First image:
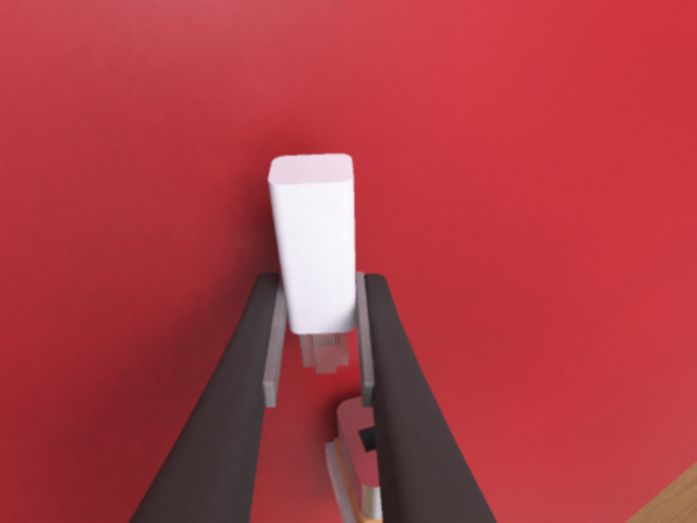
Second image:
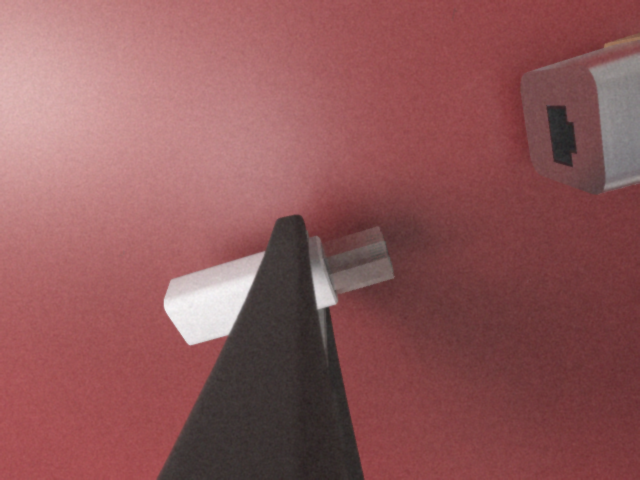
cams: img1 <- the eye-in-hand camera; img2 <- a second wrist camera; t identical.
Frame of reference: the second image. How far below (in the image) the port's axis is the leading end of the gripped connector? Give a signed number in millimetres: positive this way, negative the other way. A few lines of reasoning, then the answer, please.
Tip at (387, 251), port at (559, 135)
Gap along the axis ≈ 43.1 mm
Pushed straight in, it lands at (567, 202)
Its miss has a component of 66.2 px down in the image
Scale that way ≈ 4.41 px/mm
Offset = 66.2 / 4.41 = 15.0 mm
Answer: +15.0

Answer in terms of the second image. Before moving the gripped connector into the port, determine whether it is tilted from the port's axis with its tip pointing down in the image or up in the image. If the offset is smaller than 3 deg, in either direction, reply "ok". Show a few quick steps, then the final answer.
Tip at (387, 251)
50 mm back along its center line: (197, 307)
If it were straight, that would be at (199, 303)
The difference has a component of 2.5 px down in the image
At about 3.89 px/mm, that's 2.5 / 3.89 = 0.6 mm
Its back end leans asin(0.6 / 50) = 1° that way, so its tip points up in the image
Answer: ok

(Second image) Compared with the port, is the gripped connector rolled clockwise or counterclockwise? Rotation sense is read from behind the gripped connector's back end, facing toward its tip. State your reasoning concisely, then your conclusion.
Across its tip, its midline runs from (382, 232) to (391, 269)
Matched to the port, that would run from (381, 230) to (393, 272)
So it's rolled about 15° clockwise
Answer: Clockwise

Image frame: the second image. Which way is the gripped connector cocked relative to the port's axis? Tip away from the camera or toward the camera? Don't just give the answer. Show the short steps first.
Tip at (387, 251)
50 mm back along its center line: (197, 307)
If it were straight, that would be at (199, 303)
The difference has a component of 3.0 px toward the camera
At about 1.73 px/mm, that's 3.0 / 1.73 = 1.7 mm
Its back end leans asin(1.7 / 50) = 2° that way, so its tip points away from the camera
Answer: Away

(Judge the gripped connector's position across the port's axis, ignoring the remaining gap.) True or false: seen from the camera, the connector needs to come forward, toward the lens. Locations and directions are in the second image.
True

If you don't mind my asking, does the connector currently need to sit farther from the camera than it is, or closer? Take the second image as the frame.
closer
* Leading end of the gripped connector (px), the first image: (326, 356)
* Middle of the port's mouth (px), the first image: (380, 435)
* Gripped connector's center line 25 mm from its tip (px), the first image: (320, 285)
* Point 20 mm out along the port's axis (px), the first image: (381, 397)
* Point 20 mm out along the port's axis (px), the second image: (469, 162)
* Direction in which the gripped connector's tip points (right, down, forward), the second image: [0.95, -0.29, -0.08]
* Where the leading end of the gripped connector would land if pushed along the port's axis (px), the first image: (334, 449)

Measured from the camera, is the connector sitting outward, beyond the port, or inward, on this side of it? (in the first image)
Inward

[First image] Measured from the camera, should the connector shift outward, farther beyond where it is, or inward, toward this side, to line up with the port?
Outward
